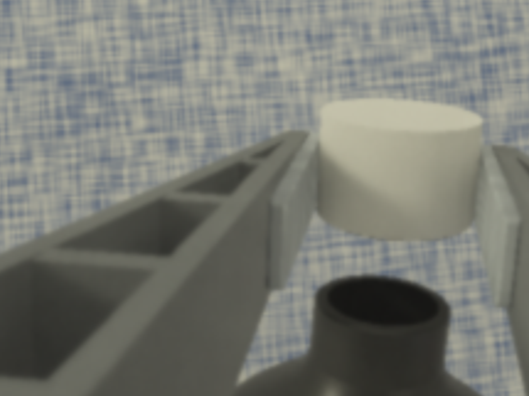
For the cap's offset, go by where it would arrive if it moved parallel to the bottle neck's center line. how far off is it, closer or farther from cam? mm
farther, 16.7 mm

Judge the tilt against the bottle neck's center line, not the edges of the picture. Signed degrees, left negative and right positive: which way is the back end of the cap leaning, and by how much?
-2°

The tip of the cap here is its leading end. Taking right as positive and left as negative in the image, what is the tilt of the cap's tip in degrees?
2°
